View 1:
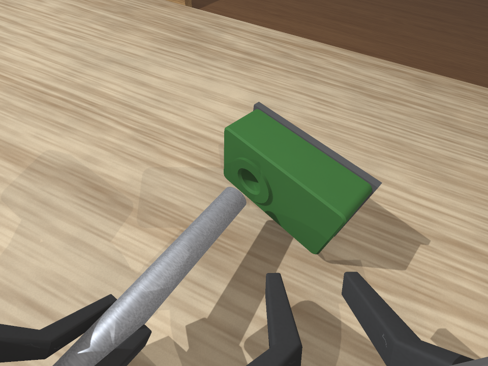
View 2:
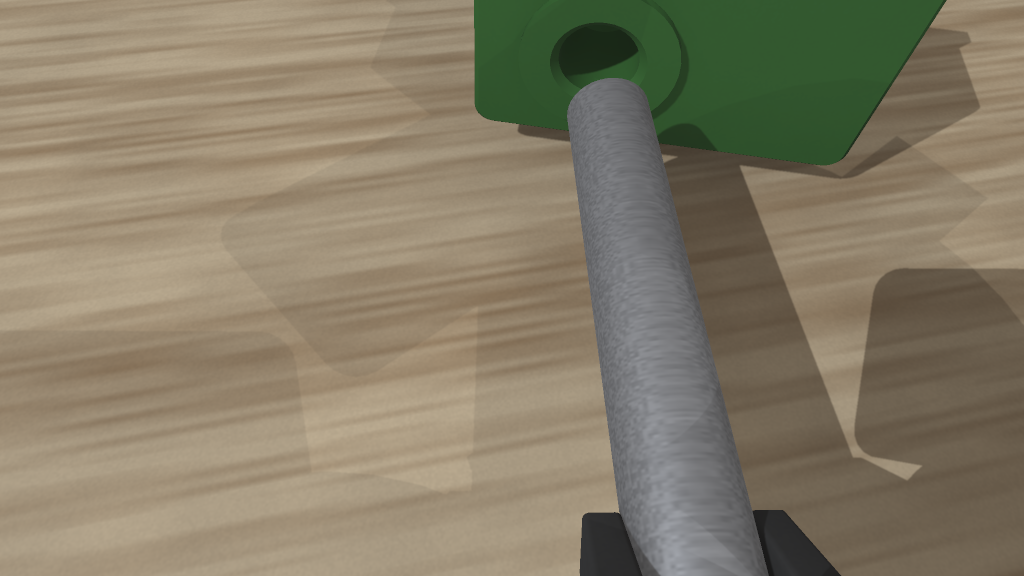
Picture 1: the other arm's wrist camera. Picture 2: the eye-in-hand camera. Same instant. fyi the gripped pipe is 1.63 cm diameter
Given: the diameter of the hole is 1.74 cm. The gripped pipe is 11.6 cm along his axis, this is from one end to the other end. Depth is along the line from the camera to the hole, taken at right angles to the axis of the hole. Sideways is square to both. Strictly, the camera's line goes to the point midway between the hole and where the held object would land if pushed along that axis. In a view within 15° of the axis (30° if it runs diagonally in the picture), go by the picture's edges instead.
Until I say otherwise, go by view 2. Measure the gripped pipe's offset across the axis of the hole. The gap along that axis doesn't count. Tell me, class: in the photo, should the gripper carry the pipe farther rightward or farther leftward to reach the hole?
It should carry it farther leftward.
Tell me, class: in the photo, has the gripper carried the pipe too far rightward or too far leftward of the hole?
It has carried it too far rightward.
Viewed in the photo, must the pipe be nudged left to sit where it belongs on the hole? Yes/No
Yes
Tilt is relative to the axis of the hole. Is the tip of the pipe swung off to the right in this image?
No.
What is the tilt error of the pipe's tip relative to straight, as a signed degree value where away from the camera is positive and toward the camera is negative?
+3.3°
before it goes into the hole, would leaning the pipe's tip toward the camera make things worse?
no
